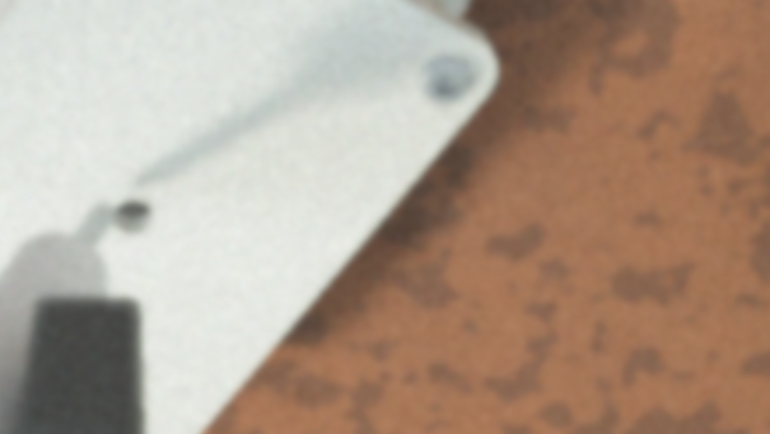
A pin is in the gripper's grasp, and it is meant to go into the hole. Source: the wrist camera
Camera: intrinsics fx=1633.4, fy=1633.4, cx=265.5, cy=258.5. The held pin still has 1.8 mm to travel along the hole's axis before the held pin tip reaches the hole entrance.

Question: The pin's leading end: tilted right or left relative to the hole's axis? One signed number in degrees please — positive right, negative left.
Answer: 10.2
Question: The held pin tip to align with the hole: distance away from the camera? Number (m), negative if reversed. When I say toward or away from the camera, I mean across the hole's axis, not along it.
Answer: 0.0034
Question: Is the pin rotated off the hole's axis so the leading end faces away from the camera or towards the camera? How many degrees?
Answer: Away, 19.7°
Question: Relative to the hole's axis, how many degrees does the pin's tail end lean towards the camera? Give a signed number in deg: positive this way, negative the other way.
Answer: 19.7
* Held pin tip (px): (110, 202)
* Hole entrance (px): (133, 217)
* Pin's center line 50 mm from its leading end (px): (3, 363)
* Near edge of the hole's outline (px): (133, 199)
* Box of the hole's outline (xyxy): [111, 199, 156, 235]
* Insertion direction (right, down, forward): [-0.07, -0.62, 0.78]
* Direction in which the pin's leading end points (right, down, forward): [0.09, -0.31, 0.95]
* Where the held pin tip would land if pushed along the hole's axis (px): (110, 193)
